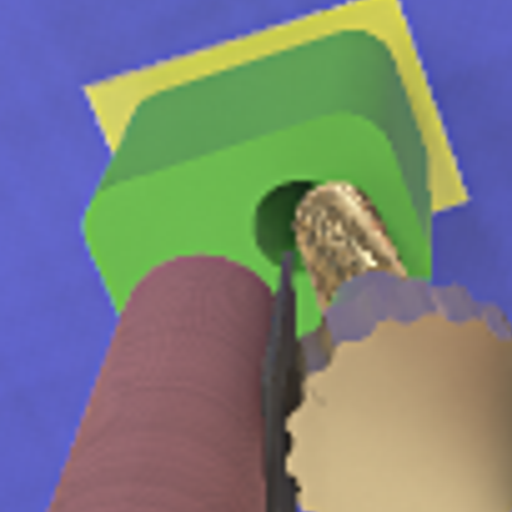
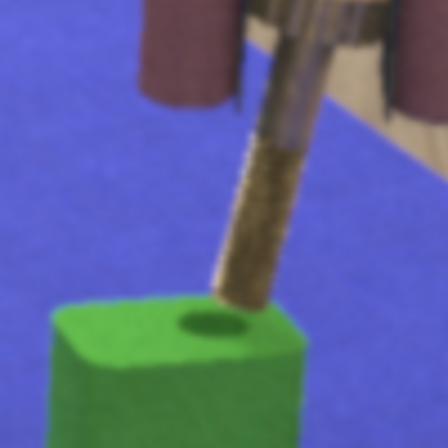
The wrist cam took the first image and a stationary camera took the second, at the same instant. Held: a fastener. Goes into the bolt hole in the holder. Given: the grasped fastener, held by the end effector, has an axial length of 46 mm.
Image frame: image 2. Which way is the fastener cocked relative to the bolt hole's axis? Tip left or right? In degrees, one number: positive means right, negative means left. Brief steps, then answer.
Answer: Tip at (239, 301)
30 mm back along its center line: (294, 89)
If it were straight, that would be at (254, 86)
The difference has a component of 40.2 px right
At about 7.79 px/mm, that's 40.2 / 7.79 = 5.2 mm
Its back end leans asin(5.2 / 30) = 10° that way, so its tip points left
=> -10

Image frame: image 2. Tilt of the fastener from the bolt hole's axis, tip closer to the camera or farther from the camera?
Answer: Closer

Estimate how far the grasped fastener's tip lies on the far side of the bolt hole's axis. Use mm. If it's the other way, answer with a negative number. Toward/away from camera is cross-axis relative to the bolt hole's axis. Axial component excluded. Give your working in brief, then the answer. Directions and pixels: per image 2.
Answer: Image 2: tip at (239, 301), bolt hole at (213, 324)
Image 1: tip at (335, 220), bolt hole at (302, 227)
Let g be the gap along the axis, d the offset away from image 2's camera, and s the offset to the right in image 2
s ≈ 3.2 mm
In image 2 it looks 3.2 mm out along the axis: 0.92 g + 0.38 d = 3.2
In image 1 it looks -1.1 mm out along the axis: 0.38 g - 0.92 d - 0.13 s = -1.1
Solving: g = 2.7 mm, d = 1.9 mm
=> 1.9
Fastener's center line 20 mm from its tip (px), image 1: (367, 300)
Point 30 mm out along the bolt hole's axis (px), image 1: (280, 368)
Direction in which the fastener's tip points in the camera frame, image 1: [-0.17, -0.35, 0.92]
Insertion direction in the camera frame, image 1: [0.01, -0.39, 0.92]
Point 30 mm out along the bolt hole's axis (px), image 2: (227, 108)
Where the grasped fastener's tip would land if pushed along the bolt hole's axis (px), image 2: (237, 320)
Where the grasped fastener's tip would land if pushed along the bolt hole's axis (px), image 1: (336, 210)

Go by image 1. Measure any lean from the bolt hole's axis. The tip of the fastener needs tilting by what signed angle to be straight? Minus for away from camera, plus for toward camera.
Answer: +3°
